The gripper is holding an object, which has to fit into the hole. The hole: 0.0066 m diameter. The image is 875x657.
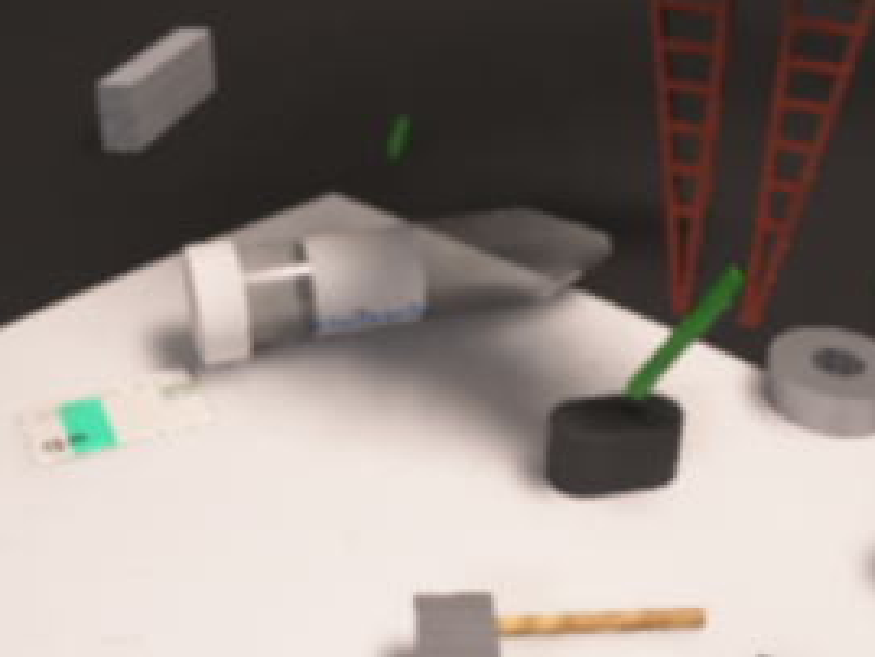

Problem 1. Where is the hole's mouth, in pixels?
(634, 410)
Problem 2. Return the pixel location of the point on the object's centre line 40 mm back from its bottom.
(735, 278)
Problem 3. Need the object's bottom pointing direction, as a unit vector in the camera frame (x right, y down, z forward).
[-0.48, 0.57, 0.67]
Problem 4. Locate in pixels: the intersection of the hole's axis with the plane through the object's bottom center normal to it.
(637, 381)
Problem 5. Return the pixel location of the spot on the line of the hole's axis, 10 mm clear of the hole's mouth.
(637, 375)
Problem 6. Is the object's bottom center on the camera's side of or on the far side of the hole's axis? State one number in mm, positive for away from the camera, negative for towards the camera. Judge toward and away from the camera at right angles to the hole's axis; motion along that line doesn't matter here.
-6
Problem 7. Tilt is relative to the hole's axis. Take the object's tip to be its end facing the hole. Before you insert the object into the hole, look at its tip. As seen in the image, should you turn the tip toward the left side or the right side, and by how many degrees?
The right side, 31 degrees
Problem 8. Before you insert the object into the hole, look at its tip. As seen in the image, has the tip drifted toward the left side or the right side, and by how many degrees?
The left side, 31 degrees
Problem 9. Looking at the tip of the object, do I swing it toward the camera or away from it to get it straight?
Toward
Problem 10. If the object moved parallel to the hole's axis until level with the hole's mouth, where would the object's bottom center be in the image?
(629, 421)
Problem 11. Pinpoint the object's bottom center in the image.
(632, 393)
